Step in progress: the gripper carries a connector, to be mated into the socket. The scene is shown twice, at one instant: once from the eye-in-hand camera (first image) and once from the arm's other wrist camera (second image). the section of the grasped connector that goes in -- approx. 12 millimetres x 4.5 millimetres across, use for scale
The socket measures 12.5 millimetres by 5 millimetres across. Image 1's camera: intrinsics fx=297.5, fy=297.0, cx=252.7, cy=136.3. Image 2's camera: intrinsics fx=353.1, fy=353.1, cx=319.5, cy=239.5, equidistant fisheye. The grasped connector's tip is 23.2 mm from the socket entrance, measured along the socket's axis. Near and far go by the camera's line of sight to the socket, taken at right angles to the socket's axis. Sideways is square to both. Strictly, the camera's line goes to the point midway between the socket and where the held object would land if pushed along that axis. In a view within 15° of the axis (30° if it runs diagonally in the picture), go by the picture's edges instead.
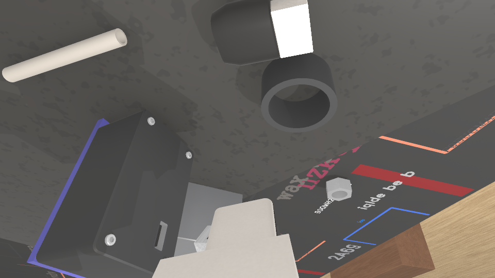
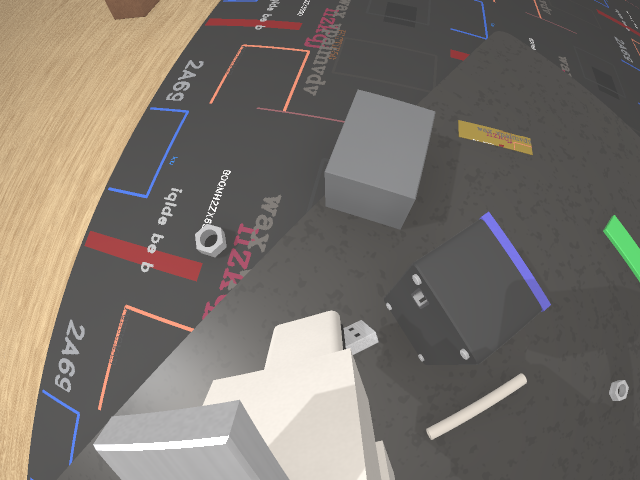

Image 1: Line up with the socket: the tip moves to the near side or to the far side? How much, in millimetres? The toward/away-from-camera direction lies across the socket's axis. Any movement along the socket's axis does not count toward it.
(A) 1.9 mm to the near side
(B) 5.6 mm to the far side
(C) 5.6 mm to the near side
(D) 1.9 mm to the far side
D
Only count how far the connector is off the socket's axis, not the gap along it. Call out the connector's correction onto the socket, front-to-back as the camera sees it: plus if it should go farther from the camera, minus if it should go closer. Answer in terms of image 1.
+1.9 mm
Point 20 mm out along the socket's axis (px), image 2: (376, 327)
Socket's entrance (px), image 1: (161, 235)
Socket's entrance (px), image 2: (419, 298)
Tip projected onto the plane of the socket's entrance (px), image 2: (422, 296)
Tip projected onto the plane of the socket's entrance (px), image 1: (159, 245)
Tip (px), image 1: (202, 238)
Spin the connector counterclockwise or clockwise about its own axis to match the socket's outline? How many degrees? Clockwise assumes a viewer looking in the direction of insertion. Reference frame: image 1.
34° counterclockwise
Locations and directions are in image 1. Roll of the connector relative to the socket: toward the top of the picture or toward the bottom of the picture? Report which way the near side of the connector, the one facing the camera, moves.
Up
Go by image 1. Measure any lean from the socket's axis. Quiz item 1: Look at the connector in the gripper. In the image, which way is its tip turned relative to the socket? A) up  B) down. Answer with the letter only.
A
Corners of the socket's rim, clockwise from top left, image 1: (160, 220), (167, 224), (161, 251), (154, 247)
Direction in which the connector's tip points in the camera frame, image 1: [-0.92, 0.12, 0.38]
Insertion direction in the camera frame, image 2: [0.86, -0.48, 0.15]
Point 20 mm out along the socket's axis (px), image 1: (197, 228)
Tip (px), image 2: (370, 330)
